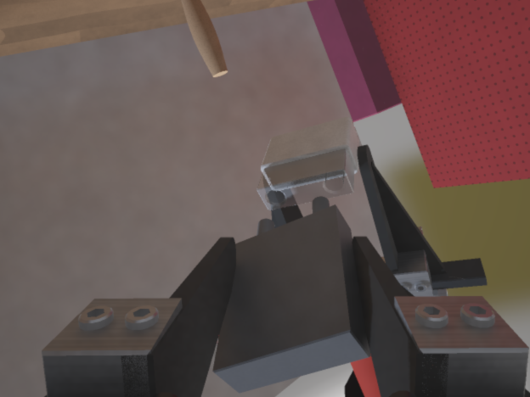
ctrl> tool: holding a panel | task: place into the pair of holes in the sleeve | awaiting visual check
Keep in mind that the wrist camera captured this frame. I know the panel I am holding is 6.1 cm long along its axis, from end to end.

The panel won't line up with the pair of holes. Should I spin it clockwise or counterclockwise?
Spin it 6° clockwise.

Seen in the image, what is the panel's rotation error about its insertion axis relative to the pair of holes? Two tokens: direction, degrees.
anticlockwise 6

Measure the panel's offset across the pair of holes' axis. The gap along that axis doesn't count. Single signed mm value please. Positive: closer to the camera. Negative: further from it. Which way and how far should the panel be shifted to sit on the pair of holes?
10.3

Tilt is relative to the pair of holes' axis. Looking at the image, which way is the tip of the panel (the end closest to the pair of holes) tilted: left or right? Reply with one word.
left

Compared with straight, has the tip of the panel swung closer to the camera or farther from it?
farther

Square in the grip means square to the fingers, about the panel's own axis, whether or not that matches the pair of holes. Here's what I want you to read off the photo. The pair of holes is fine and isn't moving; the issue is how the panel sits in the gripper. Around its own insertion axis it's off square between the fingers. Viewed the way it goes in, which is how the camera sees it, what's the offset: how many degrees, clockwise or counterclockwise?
27 degrees counterclockwise

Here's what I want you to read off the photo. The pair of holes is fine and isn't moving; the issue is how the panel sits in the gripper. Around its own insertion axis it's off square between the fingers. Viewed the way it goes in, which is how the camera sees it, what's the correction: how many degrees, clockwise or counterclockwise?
27 degrees clockwise

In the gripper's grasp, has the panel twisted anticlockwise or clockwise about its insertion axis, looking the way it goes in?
Anticlockwise

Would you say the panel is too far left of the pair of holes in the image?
Yes

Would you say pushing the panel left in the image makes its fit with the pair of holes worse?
Yes

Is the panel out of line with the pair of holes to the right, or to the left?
left
